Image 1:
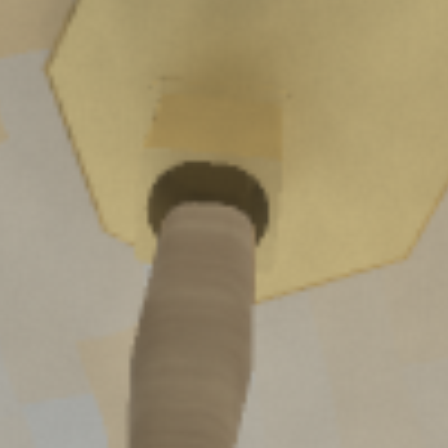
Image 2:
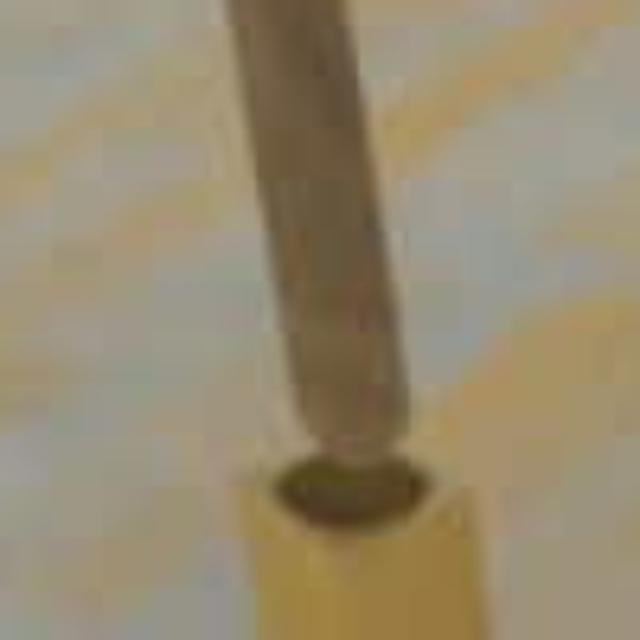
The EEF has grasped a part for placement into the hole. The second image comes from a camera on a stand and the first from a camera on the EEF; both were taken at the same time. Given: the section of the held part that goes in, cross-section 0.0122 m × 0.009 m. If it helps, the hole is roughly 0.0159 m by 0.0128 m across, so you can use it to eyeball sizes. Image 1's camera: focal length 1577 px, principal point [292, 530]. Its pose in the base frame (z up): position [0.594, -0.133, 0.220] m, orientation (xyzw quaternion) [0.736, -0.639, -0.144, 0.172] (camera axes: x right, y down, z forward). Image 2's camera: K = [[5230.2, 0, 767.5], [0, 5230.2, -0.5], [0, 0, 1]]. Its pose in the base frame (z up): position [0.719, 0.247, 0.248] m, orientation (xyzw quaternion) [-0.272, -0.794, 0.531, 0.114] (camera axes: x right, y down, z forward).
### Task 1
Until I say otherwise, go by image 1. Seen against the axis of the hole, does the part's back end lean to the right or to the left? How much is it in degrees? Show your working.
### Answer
Leading end at [208, 230]
50 mm back along its center line: [191, 365]
If it were straight, that would be at [188, 364]
The difference has a component of 3.0 px to the right
At about 10.07 px/mm, that's 3.0 / 10.07 = 0.3 mm
Its back end leans asin(0.3 / 50) = 0° that way
So: 0 degrees
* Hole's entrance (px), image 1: [208, 211]
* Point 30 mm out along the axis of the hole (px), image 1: [197, 280]
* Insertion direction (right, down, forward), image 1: [-0.01, -0.44, 0.90]
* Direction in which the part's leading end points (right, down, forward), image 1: [-0.01, -0.44, 0.90]
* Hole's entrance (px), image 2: [352, 488]
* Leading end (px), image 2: [360, 450]
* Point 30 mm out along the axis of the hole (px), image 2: [304, 193]
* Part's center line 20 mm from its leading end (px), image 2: [327, 253]
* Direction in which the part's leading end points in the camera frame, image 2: [0.11, 0.91, 0.40]
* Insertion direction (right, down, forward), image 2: [0.11, 0.91, 0.41]
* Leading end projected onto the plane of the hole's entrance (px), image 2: [365, 480]
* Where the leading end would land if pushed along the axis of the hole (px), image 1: [209, 224]
